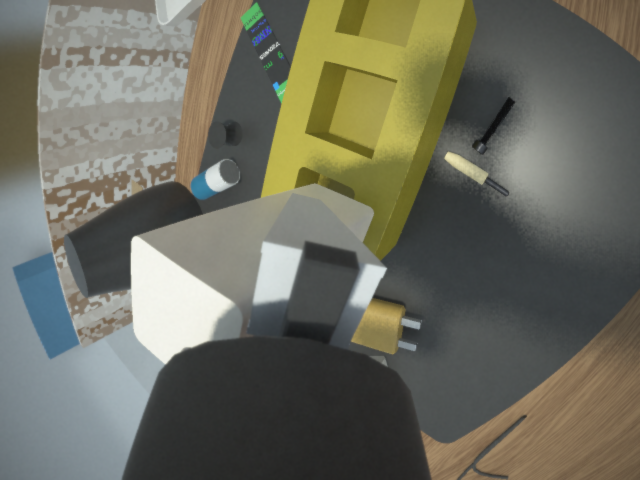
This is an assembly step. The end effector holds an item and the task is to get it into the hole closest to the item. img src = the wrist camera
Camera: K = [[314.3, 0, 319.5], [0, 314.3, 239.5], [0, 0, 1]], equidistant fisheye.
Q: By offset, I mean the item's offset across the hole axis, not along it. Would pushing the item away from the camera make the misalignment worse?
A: No

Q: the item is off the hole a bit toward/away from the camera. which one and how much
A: toward, 11.3 mm

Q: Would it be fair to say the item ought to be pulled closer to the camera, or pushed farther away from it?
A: pushed

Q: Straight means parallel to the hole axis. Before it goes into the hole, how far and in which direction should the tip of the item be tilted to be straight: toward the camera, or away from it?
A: 8° toward the camera

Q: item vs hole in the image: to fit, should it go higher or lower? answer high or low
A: high

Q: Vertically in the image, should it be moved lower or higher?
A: Higher

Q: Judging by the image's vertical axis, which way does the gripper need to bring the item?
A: Up
